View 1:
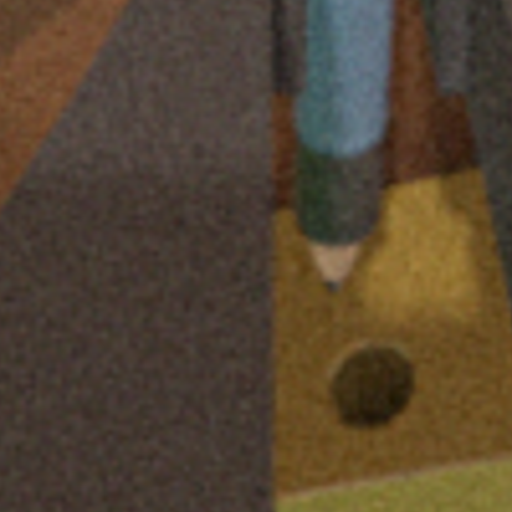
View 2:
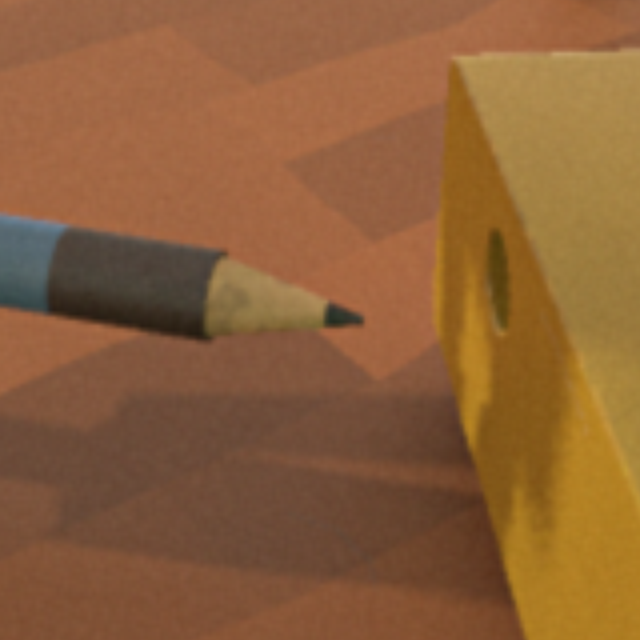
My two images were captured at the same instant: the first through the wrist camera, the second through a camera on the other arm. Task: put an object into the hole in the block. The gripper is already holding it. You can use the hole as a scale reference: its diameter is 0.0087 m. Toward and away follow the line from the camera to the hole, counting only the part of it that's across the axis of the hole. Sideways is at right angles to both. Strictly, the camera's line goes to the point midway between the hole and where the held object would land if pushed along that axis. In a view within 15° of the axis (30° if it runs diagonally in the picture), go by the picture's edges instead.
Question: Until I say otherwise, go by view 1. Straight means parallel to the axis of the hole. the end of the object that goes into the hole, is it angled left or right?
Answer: left
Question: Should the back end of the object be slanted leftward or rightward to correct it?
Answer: It should be slanted leftward.
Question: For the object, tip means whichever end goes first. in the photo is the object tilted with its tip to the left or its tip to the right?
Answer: left
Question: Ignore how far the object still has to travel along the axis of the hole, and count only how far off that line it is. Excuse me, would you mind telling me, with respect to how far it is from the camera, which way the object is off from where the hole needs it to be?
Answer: Too far from the camera
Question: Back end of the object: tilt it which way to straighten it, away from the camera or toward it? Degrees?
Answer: Away from the camera, 10°
